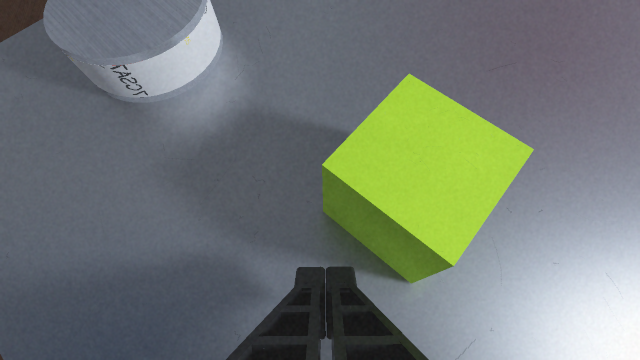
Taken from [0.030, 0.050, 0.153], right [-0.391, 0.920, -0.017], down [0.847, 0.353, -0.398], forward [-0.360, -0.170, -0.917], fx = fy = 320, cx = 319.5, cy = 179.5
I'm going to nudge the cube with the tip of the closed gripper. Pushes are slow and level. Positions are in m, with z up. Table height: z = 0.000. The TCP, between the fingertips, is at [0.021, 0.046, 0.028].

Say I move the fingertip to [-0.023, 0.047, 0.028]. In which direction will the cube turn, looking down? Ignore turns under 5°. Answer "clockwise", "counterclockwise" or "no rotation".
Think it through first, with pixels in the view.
The push goes from [325, 289] to [369, 189].
In the view, it goes mostly up.
The center of mass is at [410, 185].
The push's line passes left of the center of mass.
Pushing up, left of the center of mass, turns it clockwise.
Answer: clockwise

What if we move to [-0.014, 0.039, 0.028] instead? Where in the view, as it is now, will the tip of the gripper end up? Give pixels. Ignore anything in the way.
[342, 201]

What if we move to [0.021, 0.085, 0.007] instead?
[414, 332]

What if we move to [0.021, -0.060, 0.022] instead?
[106, 193]

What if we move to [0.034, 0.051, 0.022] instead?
[326, 330]

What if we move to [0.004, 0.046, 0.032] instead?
[342, 244]
